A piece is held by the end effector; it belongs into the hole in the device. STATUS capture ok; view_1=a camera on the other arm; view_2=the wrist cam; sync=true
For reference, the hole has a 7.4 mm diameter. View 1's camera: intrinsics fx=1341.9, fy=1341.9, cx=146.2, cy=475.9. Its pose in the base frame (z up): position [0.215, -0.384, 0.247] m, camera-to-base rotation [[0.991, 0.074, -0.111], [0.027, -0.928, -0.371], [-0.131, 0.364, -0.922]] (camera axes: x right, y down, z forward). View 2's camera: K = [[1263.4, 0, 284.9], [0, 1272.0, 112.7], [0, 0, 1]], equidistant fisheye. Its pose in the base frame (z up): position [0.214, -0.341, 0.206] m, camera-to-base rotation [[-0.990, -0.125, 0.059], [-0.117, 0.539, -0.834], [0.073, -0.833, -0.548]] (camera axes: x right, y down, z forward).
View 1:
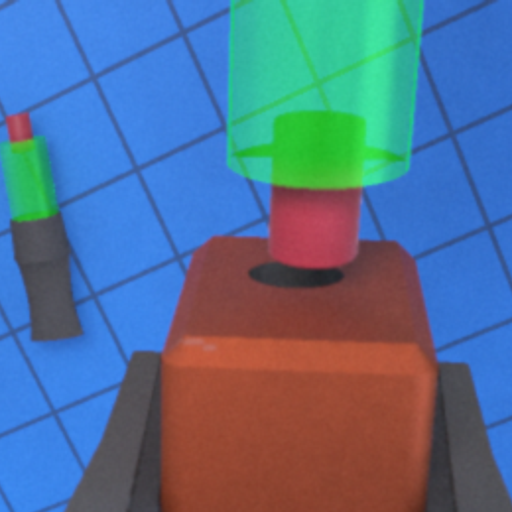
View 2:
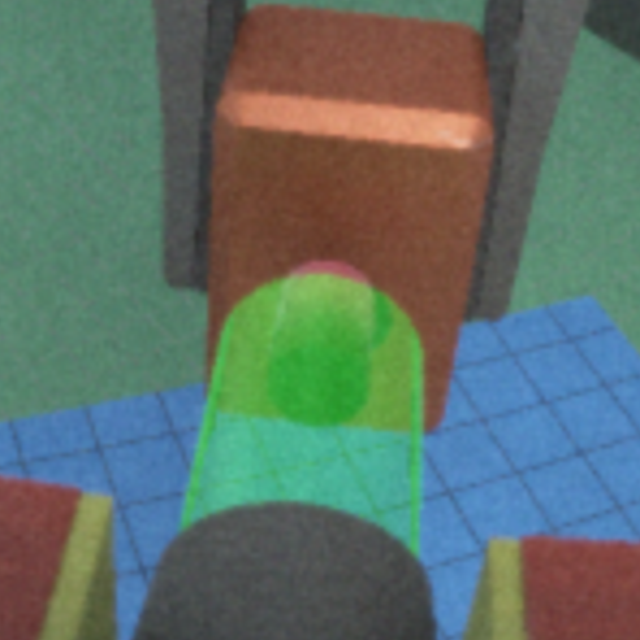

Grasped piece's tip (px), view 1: (312, 254)
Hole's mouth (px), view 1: (296, 274)
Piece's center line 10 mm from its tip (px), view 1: (320, 116)
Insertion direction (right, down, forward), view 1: [0.00, 0.90, 0.43]
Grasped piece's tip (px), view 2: (327, 298)
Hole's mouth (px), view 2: (341, 318)
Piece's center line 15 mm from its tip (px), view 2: (310, 444)
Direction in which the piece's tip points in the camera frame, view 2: [0.09, -0.45, 0.89]
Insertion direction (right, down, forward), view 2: [0.09, -0.48, 0.87]
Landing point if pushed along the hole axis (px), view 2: (329, 274)
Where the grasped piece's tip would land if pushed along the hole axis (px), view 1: (310, 289)
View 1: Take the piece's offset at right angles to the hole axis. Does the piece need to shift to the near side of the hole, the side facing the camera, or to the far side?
far
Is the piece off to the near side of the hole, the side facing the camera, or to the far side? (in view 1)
near
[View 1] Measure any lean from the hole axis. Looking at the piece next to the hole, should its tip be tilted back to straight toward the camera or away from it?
Its tip should be tilted back toward the camera.
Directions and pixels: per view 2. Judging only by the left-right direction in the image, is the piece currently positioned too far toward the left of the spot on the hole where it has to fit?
Yes
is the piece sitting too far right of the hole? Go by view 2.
no
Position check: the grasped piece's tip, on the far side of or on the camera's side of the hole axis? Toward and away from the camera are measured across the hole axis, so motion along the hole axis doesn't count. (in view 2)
Camera's side
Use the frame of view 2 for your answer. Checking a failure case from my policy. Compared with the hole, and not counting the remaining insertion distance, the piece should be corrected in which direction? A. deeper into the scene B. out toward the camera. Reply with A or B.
A
